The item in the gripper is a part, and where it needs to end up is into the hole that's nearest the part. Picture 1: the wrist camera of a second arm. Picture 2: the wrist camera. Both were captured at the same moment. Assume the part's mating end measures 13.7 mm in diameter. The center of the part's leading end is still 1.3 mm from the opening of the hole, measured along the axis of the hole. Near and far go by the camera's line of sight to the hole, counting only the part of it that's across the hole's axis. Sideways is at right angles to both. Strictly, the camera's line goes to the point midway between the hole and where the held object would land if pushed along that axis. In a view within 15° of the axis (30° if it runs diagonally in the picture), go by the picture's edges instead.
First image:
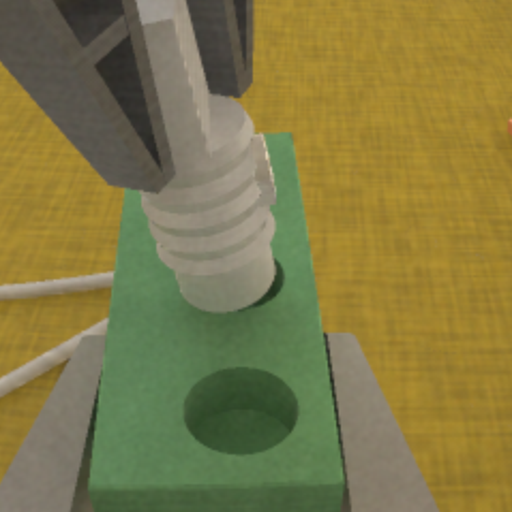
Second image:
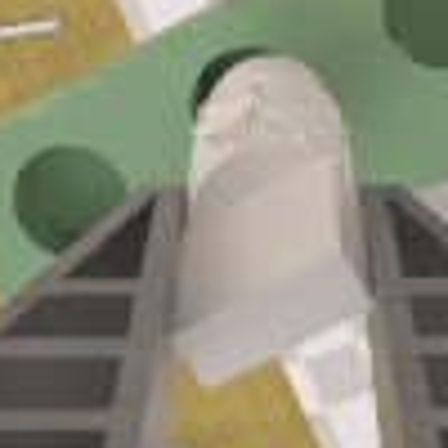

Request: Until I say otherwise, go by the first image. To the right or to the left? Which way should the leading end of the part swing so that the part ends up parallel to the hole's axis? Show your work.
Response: Leading end at (228, 279)
30 mm back along its center line: (177, 98)
If it were straight, that would be at (222, 92)
The difference has a component of 44.8 px to the left
At about 8.35 px/mm, that's 44.8 / 8.35 = 5.4 mm
Its tail end leans asin(5.4 / 30) = 10° that way, so its leading end points to the right
=> left
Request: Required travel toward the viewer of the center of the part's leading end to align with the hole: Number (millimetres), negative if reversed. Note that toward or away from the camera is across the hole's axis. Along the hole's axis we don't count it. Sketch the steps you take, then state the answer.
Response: The first image: leading end at (228, 279), hole at (235, 276)
The second image: leading end at (270, 110), hole at (252, 107)
Let g be the gap along the axis, d the offset away from the first image's camera, and s the offset to the right in the first image
s ≈ -1.0 mm
In the first image it looks -0.4 mm out along the axis: 0.75 g + 0.66 d = -0.4
In the second image it looks 2.0 mm across the axis (right is positive): -0.61 d - 0.79 s = 2.0
Solving: g = 1.2 mm, d = -2.0 mm
=> -2.0
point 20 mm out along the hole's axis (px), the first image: (232, 160)
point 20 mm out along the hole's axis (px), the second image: (229, 157)
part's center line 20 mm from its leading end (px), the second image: (271, 190)
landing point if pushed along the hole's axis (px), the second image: (271, 107)
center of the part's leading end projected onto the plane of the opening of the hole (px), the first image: (228, 286)
